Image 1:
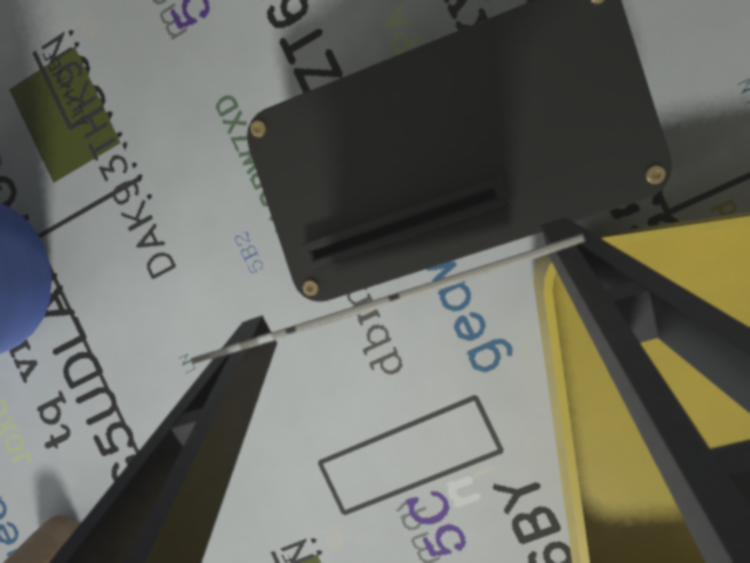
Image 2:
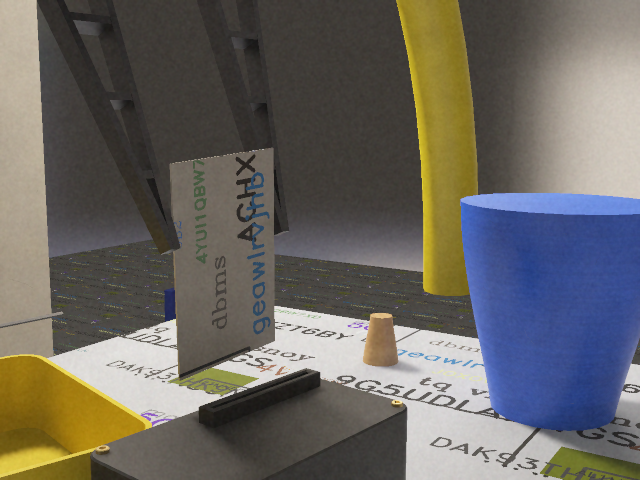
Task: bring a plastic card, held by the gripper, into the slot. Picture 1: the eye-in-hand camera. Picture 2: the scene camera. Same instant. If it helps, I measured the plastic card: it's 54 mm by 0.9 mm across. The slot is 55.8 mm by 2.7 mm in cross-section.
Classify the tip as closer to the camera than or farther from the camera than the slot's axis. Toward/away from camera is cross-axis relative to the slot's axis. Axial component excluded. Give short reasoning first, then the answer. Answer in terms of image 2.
Tip at (229, 359), slot at (263, 387)
Gap along the axis ≈ 7.3 mm
Pushed straight in, it lands at (229, 376)
Its miss has a component of 11.8 px farther from the camera
Scale that way ≈ 0.81 px/mm
Offset = 11.8 / 0.81 = 14.6 mm
Final answer: farther

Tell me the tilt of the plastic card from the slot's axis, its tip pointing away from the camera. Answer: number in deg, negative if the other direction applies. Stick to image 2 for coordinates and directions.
6

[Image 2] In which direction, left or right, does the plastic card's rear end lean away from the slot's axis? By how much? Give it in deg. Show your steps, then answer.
Tip at (229, 359)
50 mm back along its center line: (226, 244)
If it were straight, that would be at (228, 241)
The difference has a component of 0.9 px left
At about 2.49 px/mm, that's 0.9 / 2.49 = 0.4 mm
Its rear end leans asin(0.4 / 50) = 0° that way
Final answer: 0°
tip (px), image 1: (418, 294)
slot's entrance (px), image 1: (400, 224)
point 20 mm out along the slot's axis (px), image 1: (389, 223)
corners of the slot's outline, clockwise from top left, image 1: (311, 250), (494, 187), (497, 197), (313, 259)
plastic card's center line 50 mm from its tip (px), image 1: (402, 297)
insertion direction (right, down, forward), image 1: [0.19, -0.08, 0.98]
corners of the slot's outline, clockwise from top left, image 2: (209, 405), (306, 370), (311, 371), (213, 407)
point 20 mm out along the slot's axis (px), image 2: (263, 339)
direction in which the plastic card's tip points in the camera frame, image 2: [-0.01, 0.97, 0.26]
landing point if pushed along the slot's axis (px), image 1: (421, 291)

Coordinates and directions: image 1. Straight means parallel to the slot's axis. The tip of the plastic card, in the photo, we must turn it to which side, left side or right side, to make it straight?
right

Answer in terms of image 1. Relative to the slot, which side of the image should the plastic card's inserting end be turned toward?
Right

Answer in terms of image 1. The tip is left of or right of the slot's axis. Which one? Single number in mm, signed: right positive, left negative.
6.0

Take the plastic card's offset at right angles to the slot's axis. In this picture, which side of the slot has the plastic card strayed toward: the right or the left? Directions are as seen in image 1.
It has strayed toward the right.
